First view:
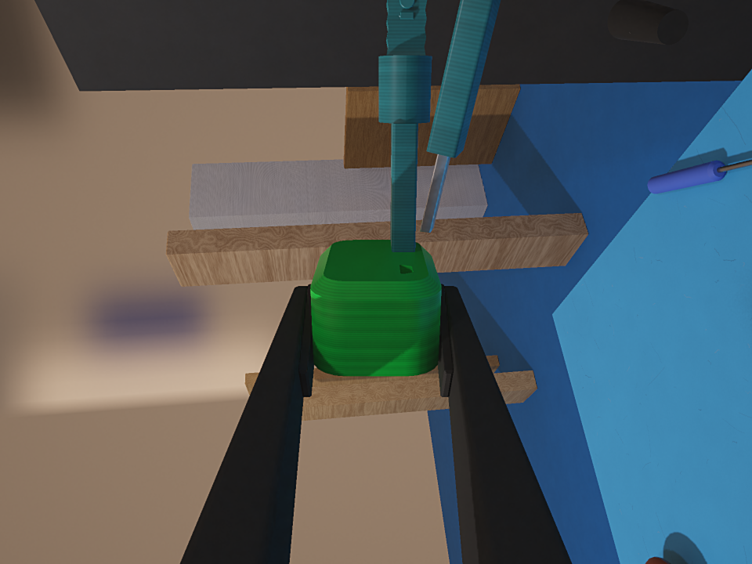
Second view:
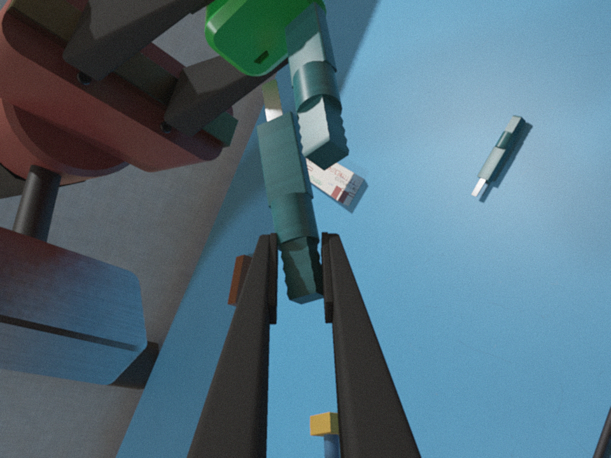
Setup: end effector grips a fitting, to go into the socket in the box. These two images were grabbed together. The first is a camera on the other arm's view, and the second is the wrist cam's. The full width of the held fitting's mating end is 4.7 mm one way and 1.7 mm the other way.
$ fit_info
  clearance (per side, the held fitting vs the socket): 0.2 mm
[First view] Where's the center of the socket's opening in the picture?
(406, 269)
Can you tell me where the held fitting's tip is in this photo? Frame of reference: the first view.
(427, 229)
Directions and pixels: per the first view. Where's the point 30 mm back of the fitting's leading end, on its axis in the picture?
(472, 36)
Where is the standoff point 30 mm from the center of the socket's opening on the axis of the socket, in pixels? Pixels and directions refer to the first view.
(409, 84)
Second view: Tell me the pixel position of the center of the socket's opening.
(262, 58)
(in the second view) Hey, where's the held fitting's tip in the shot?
(270, 83)
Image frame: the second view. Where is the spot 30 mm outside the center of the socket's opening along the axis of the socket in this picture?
(267, 135)
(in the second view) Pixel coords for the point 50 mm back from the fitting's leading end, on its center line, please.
(300, 253)
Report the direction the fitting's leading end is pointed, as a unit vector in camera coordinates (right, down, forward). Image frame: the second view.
[-0.17, -0.90, 0.39]
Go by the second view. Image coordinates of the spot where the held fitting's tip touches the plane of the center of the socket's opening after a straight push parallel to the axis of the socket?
(268, 67)
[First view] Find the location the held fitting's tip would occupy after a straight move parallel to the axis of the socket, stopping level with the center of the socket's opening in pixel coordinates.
(425, 270)
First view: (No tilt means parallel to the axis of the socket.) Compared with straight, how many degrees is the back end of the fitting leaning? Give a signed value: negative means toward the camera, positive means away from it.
-3°
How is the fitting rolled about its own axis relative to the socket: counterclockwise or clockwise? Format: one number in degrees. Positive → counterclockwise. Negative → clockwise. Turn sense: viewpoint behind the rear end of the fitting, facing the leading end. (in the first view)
-15
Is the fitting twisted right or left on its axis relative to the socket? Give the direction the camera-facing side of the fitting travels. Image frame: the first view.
left
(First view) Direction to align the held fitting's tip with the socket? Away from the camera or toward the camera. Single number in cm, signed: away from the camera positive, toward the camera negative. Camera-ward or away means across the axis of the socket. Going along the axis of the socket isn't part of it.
+0.06
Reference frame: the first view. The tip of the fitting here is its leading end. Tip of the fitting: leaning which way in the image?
Left
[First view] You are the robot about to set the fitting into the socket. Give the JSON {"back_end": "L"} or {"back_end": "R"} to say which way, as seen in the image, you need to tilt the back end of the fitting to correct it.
{"back_end": "L"}
